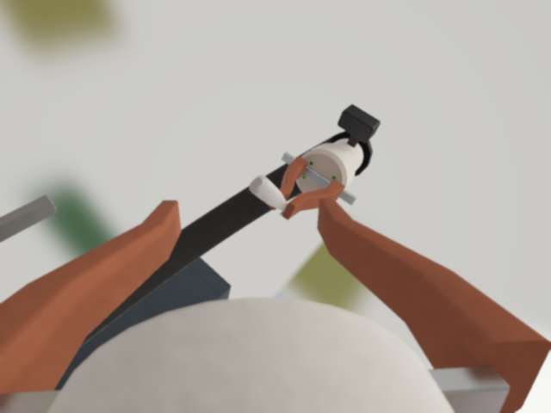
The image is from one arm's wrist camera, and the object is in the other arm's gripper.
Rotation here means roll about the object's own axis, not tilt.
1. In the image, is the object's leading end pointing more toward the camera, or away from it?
Toward
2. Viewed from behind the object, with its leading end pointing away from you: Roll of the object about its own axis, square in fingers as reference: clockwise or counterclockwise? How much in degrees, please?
Counterclockwise, 13°
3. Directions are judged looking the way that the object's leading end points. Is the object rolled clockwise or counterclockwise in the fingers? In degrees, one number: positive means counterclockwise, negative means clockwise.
+13
